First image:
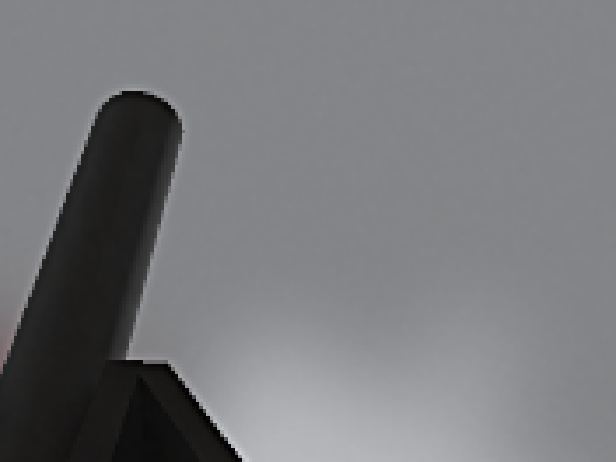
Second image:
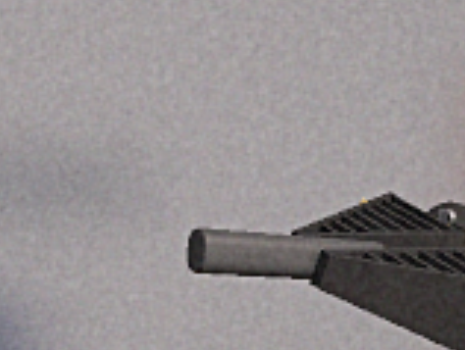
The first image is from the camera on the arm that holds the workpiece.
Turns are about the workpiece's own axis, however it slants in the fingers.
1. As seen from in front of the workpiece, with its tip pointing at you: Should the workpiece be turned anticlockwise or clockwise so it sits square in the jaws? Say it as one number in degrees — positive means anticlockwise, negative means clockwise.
-20.7
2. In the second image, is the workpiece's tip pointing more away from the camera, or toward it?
Toward
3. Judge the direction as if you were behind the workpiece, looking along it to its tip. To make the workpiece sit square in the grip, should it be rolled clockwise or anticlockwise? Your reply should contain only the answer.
Anticlockwise
